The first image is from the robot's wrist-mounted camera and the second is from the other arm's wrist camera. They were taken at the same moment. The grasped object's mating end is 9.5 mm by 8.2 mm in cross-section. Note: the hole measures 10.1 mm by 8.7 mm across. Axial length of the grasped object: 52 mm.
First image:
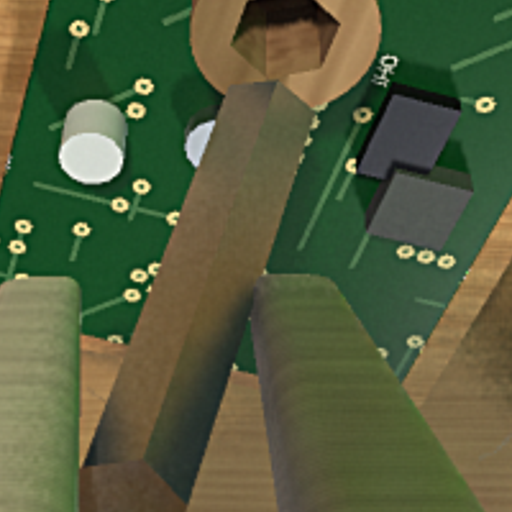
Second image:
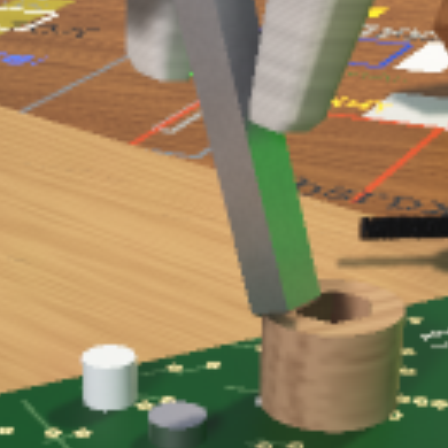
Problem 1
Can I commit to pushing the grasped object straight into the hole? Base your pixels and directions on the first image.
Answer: No. Tilt the grasped object's rear end 14° right and 6° closer to the camera, pivoting on its tip. Turn it 6° clockwise, as seen from its rear end. Shift the grasped object 0.16 cm right and 0.70 cm closer to the camera. Then guide it straight in.
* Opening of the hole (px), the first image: (284, 34)
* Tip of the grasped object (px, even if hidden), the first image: (268, 112)
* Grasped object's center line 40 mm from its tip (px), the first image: (143, 463)
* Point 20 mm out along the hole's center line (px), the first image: (288, 172)
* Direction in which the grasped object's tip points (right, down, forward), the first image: [0.31, -0.74, 0.60]
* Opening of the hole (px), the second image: (333, 306)
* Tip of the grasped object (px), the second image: (285, 303)
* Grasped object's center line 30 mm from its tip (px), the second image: (224, 45)
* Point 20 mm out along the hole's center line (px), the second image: (342, 141)
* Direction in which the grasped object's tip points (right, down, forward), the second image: [0.27, 0.85, 0.45]
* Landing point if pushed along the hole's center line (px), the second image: (285, 320)
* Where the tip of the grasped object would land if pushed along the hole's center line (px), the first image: (268, 98)
